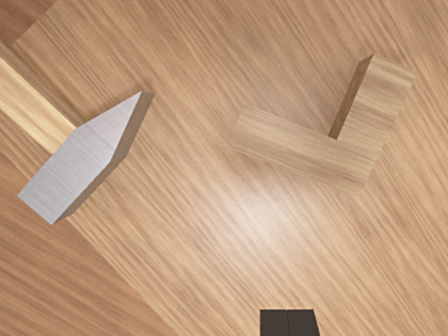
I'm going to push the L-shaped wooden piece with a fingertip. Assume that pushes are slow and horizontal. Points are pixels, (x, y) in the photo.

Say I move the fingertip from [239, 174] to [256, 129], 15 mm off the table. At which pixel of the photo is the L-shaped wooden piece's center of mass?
[325, 134]

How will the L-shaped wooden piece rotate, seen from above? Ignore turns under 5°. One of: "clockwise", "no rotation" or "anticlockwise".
clockwise
